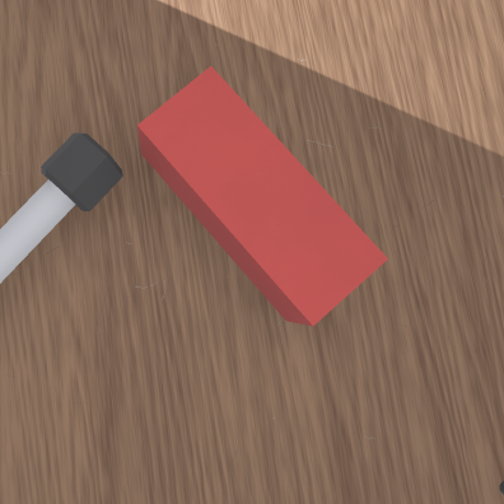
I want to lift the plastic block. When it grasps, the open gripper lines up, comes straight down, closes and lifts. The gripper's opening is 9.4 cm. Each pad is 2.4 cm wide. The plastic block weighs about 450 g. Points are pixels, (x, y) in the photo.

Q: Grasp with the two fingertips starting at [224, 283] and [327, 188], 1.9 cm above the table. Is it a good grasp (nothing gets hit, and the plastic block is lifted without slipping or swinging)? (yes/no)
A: yes
